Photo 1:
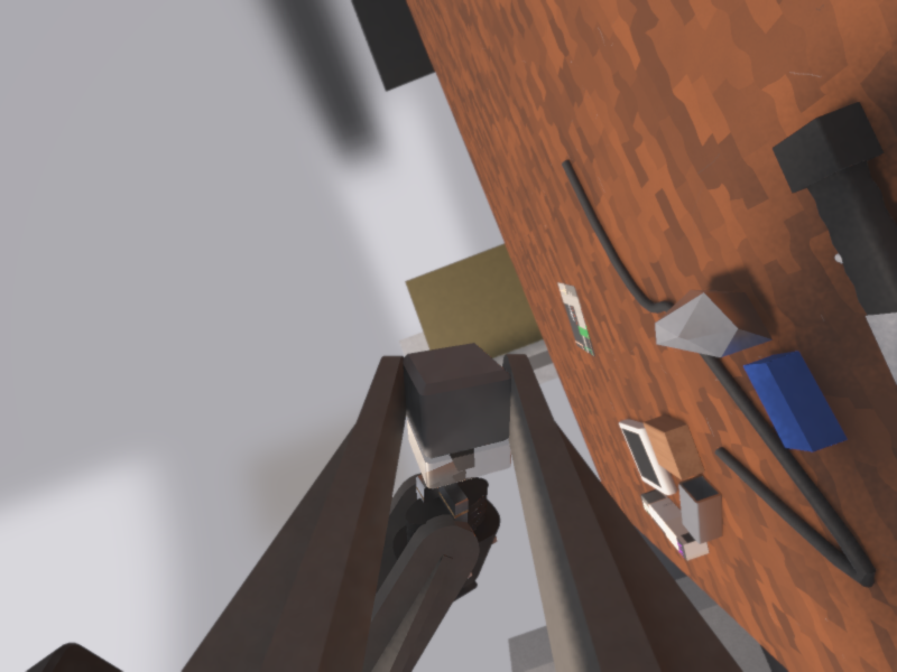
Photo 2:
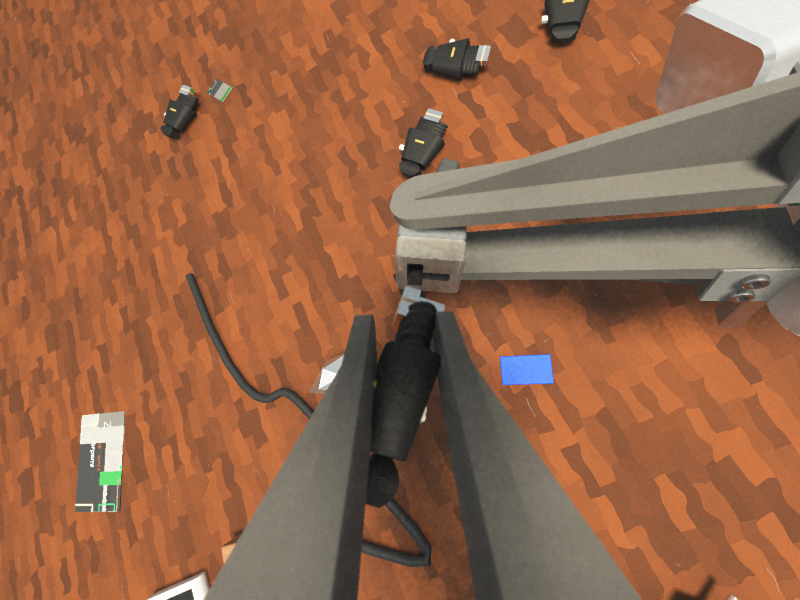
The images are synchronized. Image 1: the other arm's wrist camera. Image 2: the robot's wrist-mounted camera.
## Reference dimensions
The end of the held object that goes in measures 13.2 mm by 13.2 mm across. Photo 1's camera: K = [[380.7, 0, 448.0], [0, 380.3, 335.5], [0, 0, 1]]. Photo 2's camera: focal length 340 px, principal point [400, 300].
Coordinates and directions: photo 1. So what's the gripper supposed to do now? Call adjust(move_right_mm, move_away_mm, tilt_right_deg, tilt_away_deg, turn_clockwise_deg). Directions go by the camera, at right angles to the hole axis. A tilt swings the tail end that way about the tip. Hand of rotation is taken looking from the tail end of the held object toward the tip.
adjust(2.5, -0.3, 3, -8, -11)
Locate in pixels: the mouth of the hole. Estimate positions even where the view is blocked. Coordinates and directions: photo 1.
[457, 452]
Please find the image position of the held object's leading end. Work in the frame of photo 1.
[449, 483]
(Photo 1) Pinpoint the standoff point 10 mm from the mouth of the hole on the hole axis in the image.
[458, 484]
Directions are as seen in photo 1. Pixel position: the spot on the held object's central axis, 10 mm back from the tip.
[448, 508]
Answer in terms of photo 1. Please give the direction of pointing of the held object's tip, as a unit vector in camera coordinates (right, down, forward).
[0.01, -0.88, -0.48]
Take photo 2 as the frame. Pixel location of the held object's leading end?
[423, 300]
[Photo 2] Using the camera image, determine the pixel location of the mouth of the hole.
[428, 276]
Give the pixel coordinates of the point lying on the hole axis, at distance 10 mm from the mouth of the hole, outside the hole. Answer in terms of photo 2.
[426, 304]
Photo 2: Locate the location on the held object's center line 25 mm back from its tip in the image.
[401, 381]
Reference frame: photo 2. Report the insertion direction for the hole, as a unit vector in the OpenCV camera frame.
[0.11, -0.89, 0.44]
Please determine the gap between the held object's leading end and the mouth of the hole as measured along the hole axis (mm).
9.9
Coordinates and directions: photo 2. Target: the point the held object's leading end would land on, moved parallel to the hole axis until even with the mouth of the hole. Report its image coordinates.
[425, 272]
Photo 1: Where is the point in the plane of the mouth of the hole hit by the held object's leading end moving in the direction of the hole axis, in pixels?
[447, 452]
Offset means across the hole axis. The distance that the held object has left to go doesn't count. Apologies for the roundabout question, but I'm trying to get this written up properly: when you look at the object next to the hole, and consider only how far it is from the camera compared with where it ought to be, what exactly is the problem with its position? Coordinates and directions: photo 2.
It's too close to the camera
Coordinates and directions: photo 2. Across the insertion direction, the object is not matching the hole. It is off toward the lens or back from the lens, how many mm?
Toward the lens, 2.3 mm.
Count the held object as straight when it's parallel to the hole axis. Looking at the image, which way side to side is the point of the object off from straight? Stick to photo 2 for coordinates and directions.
Right
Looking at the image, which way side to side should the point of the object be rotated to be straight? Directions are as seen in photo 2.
Left
